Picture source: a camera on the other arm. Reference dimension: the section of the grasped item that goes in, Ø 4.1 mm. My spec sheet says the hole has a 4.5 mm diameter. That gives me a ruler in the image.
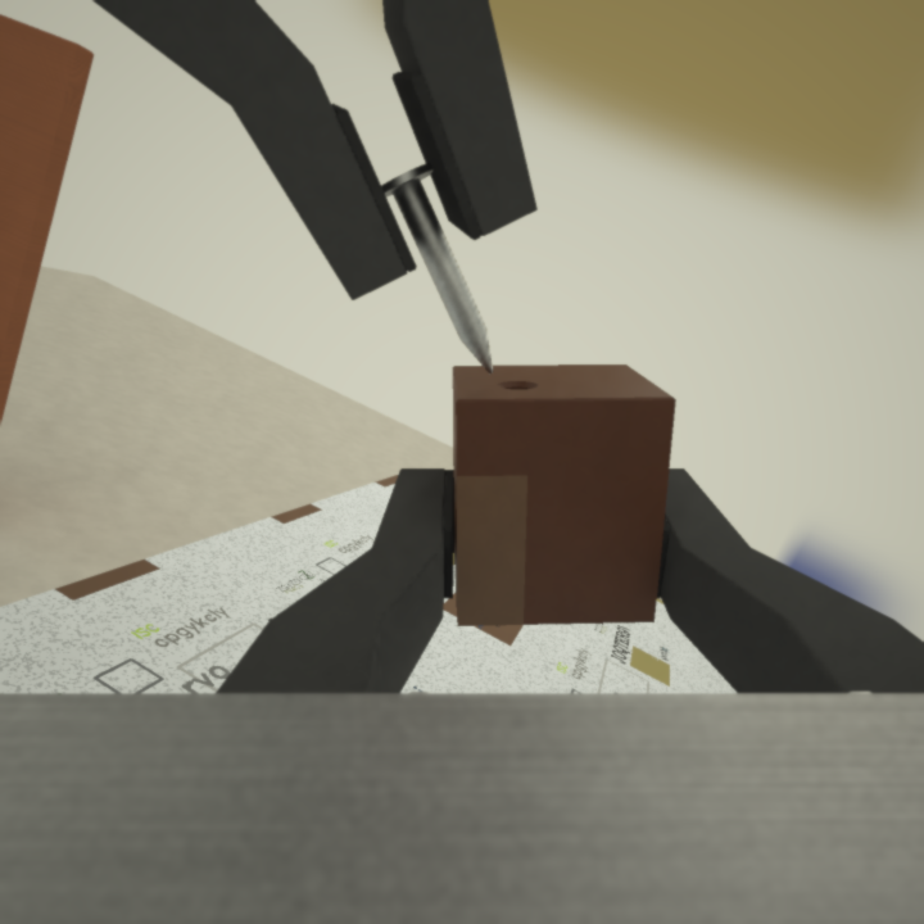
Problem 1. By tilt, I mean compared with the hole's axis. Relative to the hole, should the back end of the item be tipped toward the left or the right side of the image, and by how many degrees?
Toward the right side, 25 degrees

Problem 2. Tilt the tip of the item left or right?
Left

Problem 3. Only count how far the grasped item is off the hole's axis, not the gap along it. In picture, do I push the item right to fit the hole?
Yes
